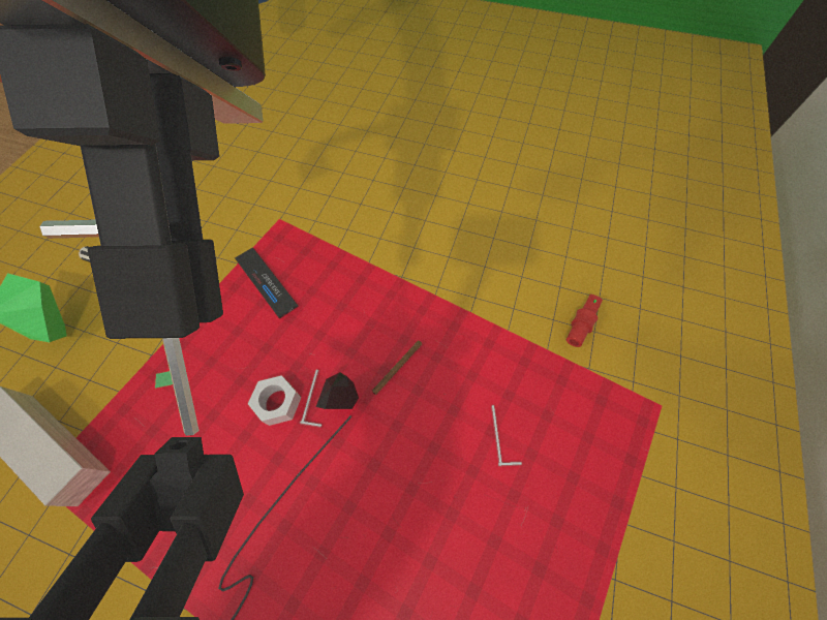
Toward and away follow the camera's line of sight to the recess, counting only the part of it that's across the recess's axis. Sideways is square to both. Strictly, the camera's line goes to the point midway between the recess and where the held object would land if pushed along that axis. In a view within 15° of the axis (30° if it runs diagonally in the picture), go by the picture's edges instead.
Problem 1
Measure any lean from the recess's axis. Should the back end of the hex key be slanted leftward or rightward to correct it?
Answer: It should be slanted rightward.
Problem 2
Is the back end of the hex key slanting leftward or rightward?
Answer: It slants leftward.
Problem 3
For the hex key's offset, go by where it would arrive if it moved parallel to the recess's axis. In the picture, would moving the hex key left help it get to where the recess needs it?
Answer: Yes
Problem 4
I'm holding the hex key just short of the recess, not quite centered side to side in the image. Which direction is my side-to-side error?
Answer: Rightward.
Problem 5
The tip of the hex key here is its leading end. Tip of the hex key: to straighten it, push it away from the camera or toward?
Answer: Toward
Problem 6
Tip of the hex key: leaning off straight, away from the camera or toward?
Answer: Away
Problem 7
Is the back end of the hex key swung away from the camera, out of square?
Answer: No
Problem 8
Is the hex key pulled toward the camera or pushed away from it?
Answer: pulled
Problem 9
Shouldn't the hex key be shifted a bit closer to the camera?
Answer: No
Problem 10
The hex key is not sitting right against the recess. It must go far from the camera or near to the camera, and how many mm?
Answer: Far from the camera, by 2.3 mm.
